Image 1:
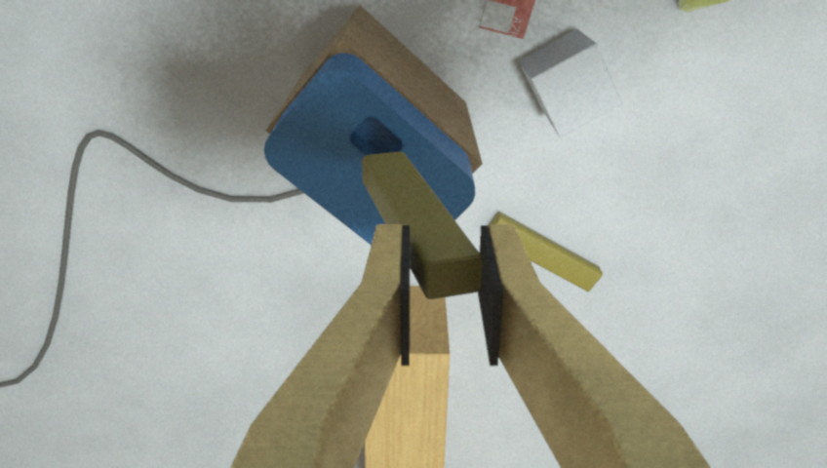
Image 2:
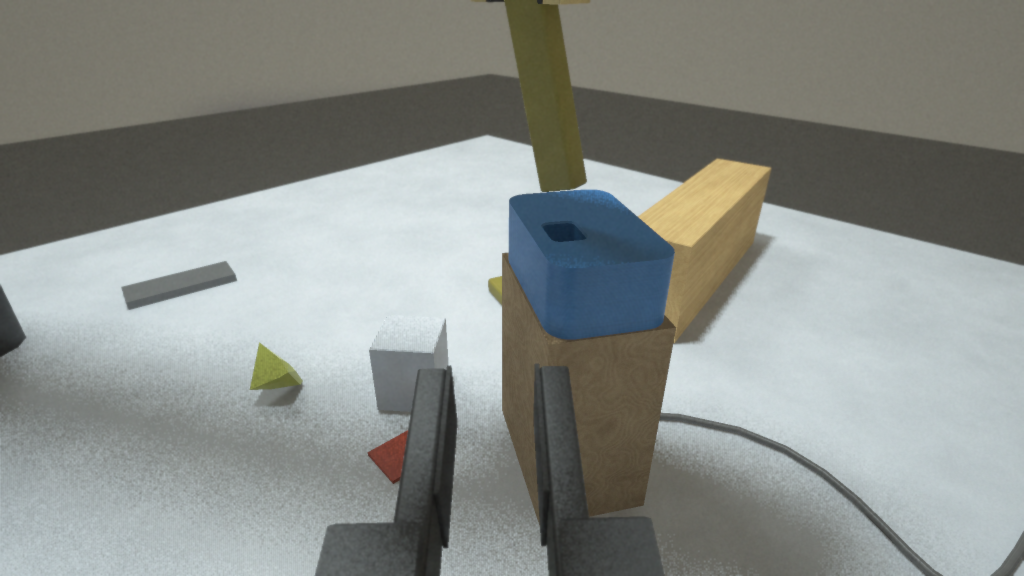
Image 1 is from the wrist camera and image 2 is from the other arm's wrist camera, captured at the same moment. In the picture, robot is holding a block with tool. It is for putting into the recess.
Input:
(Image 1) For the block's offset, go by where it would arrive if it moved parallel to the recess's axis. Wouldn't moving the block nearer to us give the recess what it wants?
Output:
Yes

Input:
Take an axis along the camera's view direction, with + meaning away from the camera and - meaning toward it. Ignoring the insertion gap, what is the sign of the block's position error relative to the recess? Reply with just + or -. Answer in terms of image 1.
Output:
+

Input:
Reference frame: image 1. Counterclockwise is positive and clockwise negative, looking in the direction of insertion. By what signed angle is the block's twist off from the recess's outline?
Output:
+42.1°

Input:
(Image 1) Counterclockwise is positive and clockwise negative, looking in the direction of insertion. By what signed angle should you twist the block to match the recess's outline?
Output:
-42.1°

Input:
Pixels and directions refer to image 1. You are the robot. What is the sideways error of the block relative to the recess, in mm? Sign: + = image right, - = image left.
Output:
+3.9 mm

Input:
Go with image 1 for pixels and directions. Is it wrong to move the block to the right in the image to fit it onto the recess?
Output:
Yes

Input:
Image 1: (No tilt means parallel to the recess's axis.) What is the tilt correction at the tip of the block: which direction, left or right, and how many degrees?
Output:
Right, 16.1°
